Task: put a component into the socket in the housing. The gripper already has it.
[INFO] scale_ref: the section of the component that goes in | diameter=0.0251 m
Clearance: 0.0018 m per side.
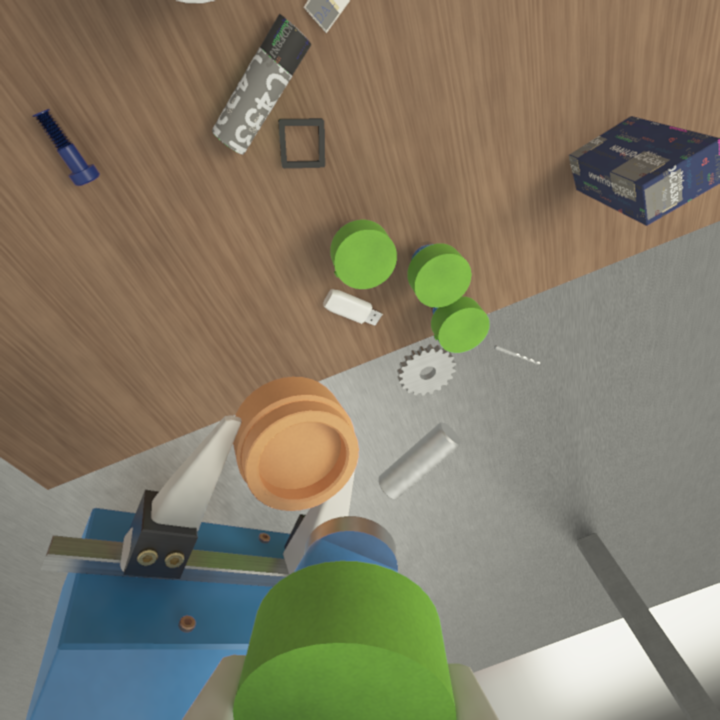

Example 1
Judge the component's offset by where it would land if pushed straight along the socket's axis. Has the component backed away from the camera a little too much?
Yes
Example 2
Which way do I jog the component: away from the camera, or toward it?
toward
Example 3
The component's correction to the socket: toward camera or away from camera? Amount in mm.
Toward camera, 12.3 mm.
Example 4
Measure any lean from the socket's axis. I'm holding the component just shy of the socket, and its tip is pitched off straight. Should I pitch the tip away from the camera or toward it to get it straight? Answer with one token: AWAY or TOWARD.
TOWARD
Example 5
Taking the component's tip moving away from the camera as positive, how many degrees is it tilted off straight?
9°
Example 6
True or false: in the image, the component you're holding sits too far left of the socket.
False
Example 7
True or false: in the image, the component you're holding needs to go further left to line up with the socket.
True
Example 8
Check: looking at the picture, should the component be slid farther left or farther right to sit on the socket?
Farther left
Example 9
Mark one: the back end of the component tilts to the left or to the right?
left
